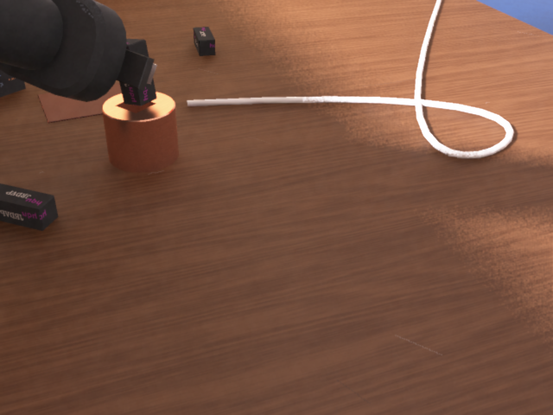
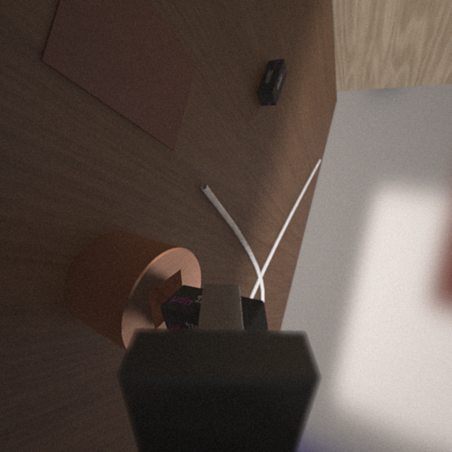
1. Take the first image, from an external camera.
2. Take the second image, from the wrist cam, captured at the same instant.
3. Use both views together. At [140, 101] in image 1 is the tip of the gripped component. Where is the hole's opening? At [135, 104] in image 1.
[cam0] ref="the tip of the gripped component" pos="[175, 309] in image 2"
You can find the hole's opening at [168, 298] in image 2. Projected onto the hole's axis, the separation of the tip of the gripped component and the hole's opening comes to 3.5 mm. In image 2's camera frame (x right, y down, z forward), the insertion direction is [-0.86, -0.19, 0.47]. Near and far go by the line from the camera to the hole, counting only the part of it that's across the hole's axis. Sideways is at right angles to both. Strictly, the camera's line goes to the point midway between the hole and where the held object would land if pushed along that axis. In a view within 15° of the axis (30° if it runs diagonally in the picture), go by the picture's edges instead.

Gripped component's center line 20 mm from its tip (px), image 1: [134, 73]
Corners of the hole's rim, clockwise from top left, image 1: [115, 105], [135, 96], [156, 103], [135, 113]
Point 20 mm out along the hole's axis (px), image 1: [133, 77]
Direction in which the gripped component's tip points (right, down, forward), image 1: [0.10, 0.88, 0.46]
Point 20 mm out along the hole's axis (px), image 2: [204, 314]
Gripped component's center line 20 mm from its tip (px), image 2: [211, 319]
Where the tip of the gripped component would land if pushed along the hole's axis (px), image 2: [169, 306]
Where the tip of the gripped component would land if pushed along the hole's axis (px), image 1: [141, 106]
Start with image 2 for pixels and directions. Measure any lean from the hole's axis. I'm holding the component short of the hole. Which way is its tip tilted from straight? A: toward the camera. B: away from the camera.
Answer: B
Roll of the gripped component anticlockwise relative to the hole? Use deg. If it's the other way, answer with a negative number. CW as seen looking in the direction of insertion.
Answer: +2
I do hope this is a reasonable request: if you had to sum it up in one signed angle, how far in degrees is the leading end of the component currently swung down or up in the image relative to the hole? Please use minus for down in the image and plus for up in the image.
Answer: -7°
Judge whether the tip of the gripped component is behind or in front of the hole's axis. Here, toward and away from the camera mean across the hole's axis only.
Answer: Behind
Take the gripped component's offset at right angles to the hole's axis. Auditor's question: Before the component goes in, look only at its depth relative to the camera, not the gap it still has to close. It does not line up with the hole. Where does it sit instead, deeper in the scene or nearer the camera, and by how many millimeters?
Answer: Deeper in the scene, 4.0 mm
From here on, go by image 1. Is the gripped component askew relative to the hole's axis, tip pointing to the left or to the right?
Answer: Right
